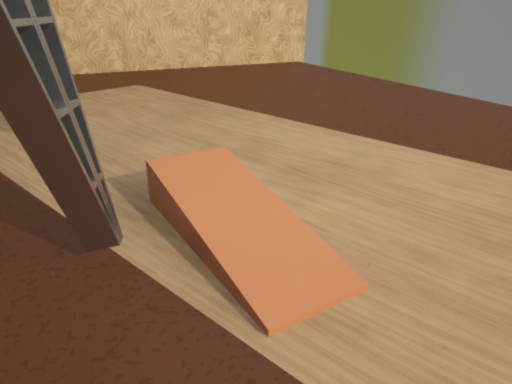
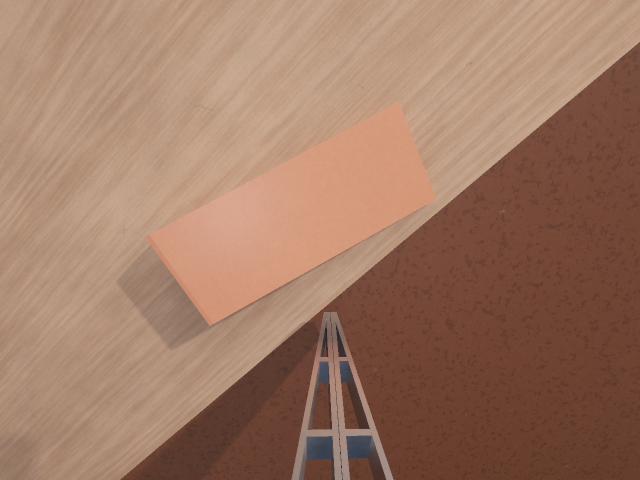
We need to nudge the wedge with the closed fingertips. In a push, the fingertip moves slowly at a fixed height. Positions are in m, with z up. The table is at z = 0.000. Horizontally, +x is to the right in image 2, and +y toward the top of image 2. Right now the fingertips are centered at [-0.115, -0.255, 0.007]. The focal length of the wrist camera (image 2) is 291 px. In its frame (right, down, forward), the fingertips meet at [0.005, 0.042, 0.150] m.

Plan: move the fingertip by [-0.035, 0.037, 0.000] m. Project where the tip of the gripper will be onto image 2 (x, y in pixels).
[256, 254]

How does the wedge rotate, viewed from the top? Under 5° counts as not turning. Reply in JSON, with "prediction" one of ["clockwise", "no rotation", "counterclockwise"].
{"prediction": "clockwise"}

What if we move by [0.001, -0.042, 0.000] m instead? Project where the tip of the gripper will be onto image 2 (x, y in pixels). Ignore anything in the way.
[331, 387]

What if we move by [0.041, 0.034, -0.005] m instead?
[412, 254]
